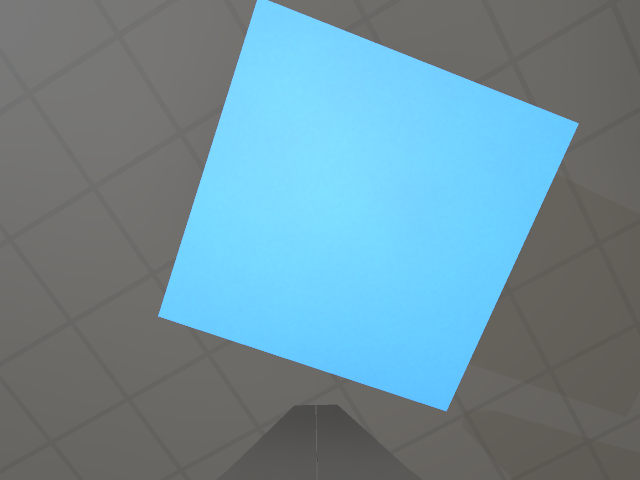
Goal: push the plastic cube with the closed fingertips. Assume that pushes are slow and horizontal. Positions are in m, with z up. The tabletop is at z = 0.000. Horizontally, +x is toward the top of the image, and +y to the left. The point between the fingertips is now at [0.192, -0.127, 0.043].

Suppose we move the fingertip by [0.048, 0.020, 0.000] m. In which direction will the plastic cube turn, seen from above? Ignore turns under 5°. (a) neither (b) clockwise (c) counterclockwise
b

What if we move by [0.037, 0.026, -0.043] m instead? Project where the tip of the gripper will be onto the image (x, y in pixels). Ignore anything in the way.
[233, 237]

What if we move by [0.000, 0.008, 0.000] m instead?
[286, 413]

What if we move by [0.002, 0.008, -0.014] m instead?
[288, 379]

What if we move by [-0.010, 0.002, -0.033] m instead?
[308, 384]
